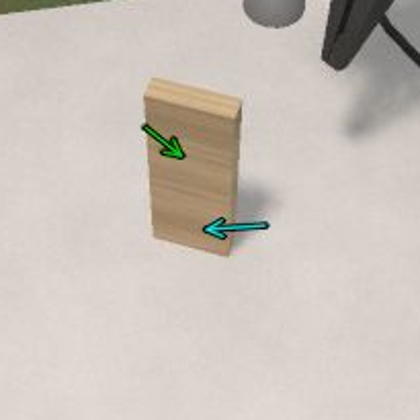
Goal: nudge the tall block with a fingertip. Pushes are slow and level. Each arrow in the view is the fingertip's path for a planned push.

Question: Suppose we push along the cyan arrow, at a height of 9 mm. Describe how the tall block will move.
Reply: It slides, and turns clockwise by about 20° (seen from above).
